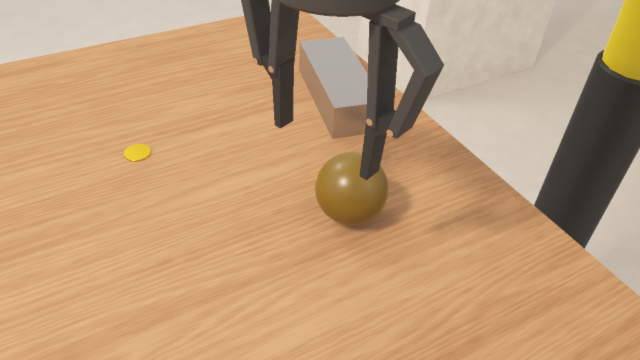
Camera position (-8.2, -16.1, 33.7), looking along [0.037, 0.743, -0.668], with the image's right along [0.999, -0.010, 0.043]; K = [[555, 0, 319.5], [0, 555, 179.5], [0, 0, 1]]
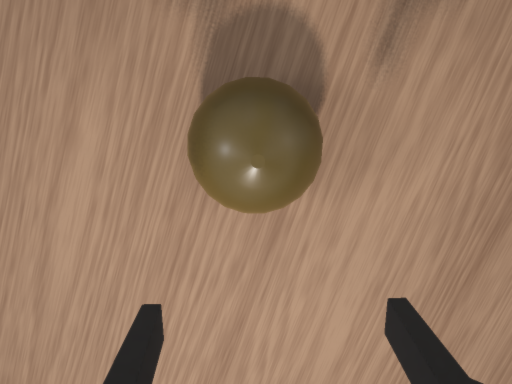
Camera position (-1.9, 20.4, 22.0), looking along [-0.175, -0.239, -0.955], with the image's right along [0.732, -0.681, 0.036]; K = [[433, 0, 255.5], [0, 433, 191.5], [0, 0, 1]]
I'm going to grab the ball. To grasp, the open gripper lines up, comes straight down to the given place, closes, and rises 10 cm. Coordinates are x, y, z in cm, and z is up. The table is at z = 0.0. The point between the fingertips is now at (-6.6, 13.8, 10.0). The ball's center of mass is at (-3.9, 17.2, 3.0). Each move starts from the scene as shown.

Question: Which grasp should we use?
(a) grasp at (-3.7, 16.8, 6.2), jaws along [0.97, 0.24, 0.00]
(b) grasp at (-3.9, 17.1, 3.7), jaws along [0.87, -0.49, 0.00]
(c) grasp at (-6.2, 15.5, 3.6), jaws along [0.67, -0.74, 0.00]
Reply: (b)
